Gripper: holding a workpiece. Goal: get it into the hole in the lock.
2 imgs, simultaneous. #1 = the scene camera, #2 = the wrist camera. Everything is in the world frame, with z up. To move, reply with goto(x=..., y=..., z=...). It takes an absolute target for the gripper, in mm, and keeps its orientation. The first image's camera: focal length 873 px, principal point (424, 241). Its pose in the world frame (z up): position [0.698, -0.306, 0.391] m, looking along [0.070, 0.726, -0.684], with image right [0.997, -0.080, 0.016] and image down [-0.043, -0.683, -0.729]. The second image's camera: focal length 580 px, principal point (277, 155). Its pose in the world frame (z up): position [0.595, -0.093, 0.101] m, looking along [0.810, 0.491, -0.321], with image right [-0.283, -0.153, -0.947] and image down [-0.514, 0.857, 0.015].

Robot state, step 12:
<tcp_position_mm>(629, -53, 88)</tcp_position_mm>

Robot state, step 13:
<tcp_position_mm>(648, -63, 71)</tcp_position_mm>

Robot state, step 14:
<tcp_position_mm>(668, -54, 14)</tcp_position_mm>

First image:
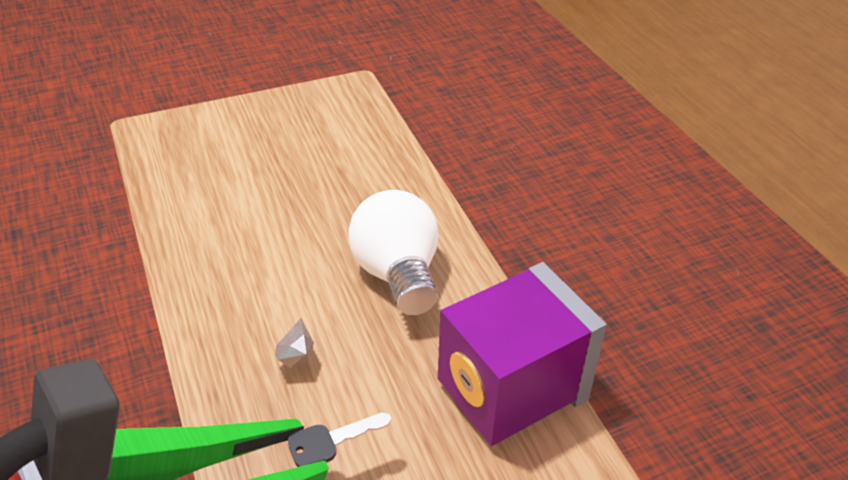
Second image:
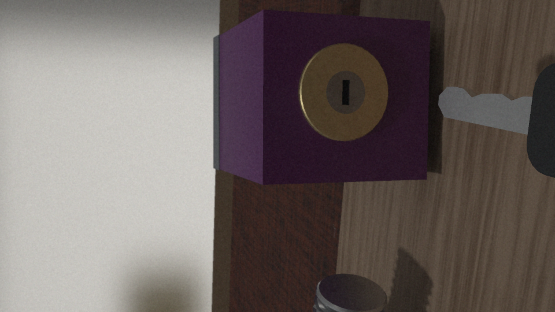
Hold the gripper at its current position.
goto(x=668, y=-54, z=14)

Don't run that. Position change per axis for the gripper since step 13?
(20, 9, -57)
